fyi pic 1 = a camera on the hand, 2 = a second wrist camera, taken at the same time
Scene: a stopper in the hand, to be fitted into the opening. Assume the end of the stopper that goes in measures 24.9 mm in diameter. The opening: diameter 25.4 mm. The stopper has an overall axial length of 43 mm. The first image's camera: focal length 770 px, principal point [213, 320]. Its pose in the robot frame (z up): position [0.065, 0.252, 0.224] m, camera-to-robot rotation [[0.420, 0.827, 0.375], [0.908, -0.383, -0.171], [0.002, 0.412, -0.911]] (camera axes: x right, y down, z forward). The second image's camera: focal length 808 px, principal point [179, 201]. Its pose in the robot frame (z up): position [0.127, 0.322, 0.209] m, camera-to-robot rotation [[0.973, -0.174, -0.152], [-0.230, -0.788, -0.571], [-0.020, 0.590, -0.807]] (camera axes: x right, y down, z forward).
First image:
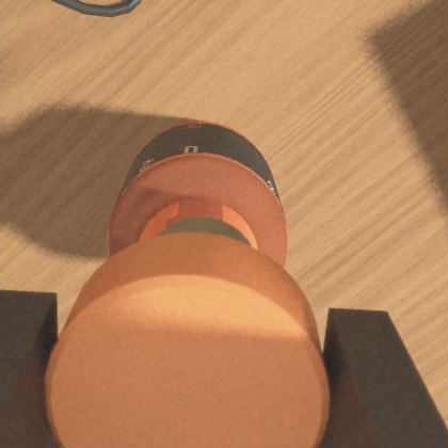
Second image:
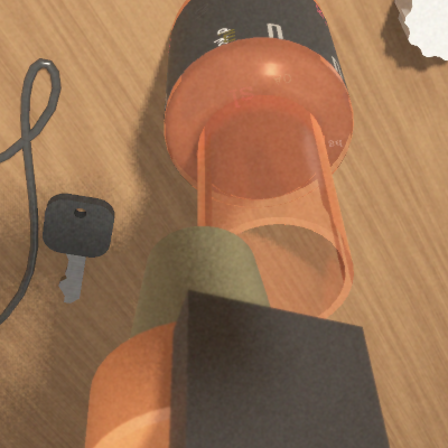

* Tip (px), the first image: [201, 270]
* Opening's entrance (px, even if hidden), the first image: [193, 339]
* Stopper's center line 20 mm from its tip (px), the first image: [195, 322]
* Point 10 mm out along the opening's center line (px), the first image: [192, 364]
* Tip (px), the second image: [200, 267]
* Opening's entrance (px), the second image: [275, 278]
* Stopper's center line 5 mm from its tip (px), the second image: [201, 287]
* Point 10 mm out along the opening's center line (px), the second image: [279, 317]
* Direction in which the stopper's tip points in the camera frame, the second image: [-0.01, -0.62, 0.78]
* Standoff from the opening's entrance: 2.3 mm
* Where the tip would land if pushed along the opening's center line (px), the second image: [200, 259]
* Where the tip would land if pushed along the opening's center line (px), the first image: [202, 265]
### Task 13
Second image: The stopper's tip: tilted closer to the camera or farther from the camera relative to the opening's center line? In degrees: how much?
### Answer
3 degrees closer
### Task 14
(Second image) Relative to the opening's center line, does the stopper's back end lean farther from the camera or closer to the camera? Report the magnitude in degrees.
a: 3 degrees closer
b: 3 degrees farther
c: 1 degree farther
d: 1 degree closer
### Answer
b
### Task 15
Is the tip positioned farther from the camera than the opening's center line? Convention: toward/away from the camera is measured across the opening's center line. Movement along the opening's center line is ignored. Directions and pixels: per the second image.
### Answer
No
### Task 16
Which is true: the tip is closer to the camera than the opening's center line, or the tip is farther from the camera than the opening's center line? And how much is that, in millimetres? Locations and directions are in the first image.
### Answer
14.3 mm closer
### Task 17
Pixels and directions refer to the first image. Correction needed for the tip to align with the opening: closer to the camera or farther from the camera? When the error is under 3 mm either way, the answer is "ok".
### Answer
Farther
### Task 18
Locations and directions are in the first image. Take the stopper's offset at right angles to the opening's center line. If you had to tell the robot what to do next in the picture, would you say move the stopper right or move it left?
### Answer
I'd say move it left.
